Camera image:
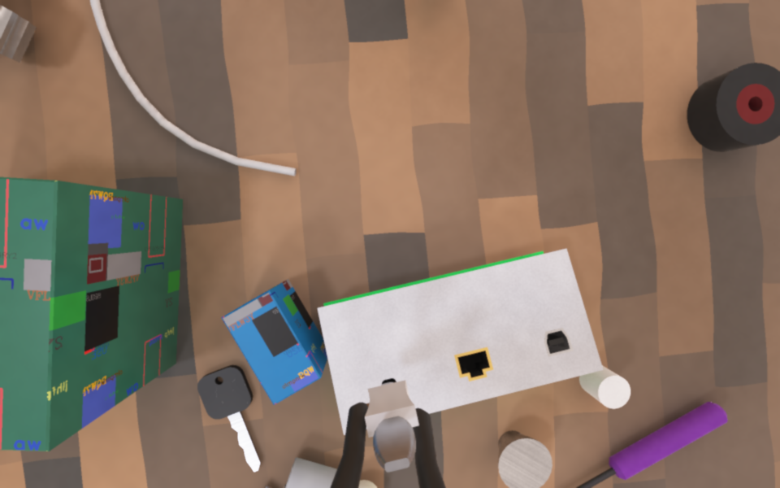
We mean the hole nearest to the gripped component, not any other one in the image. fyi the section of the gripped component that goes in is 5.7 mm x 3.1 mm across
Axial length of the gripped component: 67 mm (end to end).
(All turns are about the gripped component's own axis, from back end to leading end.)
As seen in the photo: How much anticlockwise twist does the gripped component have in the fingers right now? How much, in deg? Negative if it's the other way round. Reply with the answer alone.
+18
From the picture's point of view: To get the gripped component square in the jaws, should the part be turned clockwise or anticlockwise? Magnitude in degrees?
Clockwise, 18°
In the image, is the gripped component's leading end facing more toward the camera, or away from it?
Away
